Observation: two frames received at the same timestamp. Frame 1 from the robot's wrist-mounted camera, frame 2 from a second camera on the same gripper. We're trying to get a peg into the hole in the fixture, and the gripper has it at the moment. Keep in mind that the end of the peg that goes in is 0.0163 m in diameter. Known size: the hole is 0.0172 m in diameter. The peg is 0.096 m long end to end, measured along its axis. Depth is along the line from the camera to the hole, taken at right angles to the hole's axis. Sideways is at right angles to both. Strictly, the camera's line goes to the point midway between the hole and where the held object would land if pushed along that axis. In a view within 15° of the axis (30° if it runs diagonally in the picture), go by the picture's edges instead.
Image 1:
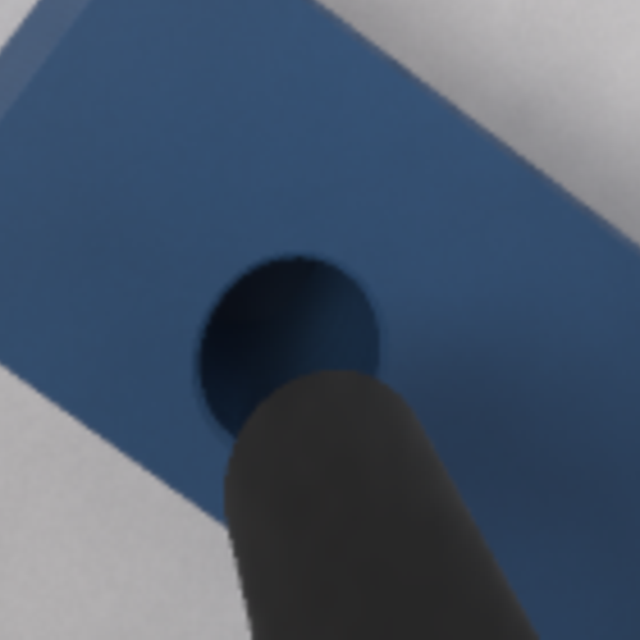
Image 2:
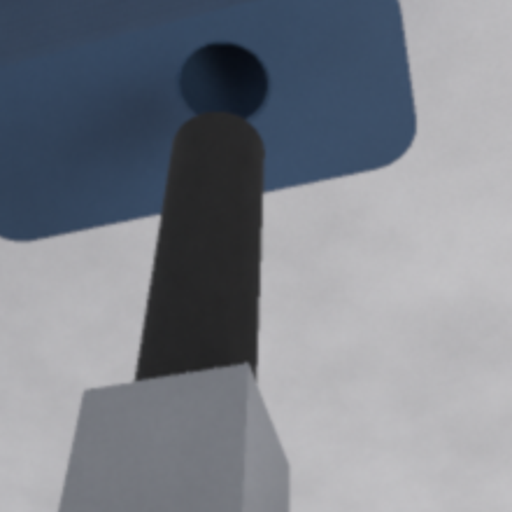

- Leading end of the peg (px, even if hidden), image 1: (324, 471)
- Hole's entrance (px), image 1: (292, 357)
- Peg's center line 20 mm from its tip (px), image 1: (379, 616)
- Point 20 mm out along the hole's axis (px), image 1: (331, 457)
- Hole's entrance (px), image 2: (223, 86)
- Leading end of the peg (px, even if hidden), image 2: (218, 146)
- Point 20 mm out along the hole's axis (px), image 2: (217, 146)
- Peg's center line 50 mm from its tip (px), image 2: (198, 355)
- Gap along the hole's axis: 21.6 mm
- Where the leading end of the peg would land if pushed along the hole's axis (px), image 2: (225, 82)
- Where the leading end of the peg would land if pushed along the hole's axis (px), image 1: (282, 361)

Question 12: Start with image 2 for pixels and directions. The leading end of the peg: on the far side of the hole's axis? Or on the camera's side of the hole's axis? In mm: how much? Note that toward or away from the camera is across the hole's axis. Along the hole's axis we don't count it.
Camera's side, 0.9 mm
